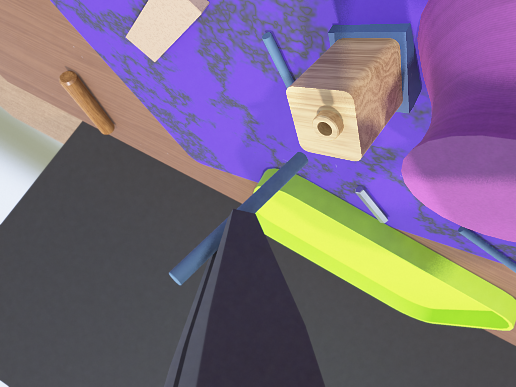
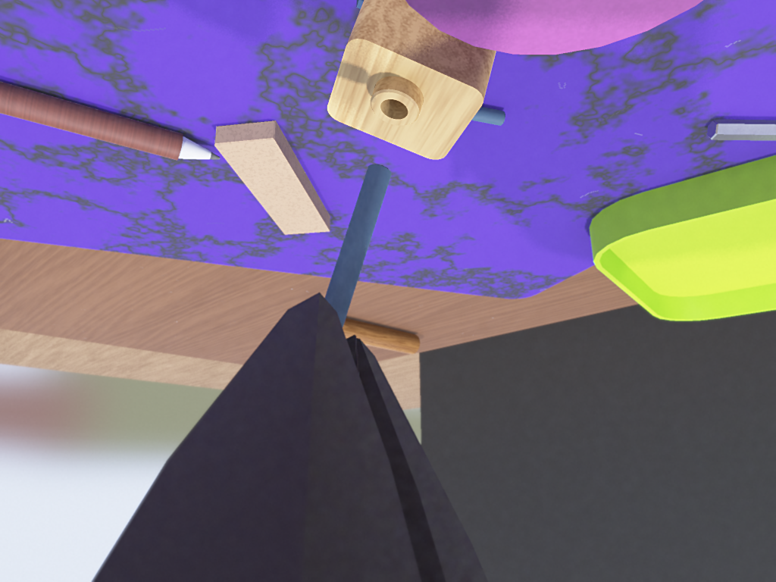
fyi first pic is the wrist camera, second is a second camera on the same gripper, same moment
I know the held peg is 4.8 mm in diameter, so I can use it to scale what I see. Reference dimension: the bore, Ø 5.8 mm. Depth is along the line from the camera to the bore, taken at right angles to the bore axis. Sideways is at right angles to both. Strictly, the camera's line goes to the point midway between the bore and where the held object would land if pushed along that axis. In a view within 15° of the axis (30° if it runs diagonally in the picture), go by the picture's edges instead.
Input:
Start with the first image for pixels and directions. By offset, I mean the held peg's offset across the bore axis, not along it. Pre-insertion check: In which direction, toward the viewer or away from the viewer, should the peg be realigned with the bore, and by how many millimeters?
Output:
Toward the viewer, 0.8 mm
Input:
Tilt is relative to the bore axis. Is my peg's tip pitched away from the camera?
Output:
No.
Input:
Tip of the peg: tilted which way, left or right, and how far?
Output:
5° to the right
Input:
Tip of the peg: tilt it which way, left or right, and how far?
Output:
5° to the left
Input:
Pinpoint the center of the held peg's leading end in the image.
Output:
(302, 157)
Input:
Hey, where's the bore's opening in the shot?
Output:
(324, 128)
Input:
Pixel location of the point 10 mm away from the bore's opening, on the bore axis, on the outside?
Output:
(309, 146)
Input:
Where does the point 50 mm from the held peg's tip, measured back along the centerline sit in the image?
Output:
(190, 264)
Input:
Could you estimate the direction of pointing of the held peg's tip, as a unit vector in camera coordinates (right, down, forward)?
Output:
[0.67, -0.63, 0.40]
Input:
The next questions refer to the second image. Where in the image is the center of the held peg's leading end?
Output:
(380, 169)
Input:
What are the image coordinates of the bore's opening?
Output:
(394, 109)
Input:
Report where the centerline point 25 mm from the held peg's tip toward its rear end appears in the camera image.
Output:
(341, 288)
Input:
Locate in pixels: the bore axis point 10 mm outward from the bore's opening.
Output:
(381, 148)
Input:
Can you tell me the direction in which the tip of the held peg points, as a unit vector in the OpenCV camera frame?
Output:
[0.28, -0.92, 0.26]
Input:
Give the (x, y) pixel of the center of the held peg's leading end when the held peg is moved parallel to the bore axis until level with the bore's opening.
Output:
(398, 111)
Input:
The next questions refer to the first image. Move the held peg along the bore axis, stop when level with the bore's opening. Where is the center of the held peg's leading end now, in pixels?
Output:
(325, 131)
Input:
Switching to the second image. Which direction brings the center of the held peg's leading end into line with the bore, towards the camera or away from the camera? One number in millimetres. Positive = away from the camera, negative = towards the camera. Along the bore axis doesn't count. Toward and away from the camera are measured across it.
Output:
-0.2
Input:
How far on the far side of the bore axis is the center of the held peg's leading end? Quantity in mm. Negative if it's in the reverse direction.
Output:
+0.2
